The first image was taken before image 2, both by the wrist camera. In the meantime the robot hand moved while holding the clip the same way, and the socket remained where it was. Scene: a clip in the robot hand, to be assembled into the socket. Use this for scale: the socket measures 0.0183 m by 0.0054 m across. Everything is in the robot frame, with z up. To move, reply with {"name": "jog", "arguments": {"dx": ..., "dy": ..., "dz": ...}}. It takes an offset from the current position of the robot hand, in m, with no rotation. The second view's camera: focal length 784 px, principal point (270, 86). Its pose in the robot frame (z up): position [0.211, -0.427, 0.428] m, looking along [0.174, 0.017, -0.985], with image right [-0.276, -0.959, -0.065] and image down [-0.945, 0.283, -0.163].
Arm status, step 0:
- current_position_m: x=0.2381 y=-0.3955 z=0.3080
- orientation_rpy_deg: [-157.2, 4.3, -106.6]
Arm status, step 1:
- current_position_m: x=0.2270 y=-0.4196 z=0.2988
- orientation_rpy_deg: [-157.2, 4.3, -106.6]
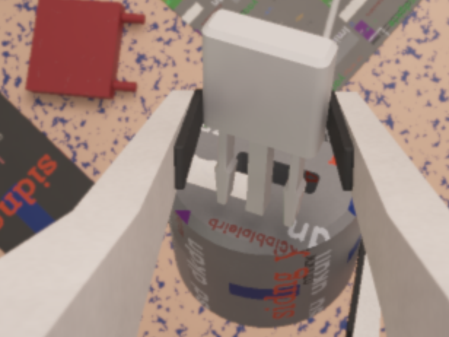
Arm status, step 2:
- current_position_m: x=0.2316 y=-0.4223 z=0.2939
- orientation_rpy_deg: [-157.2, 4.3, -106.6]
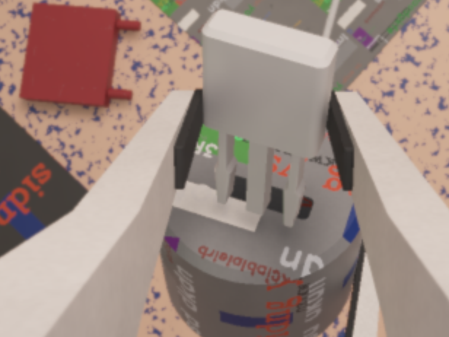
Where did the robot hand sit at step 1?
x=0.2270 y=-0.4196 z=0.2988

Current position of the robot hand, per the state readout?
x=0.2316 y=-0.4223 z=0.2939
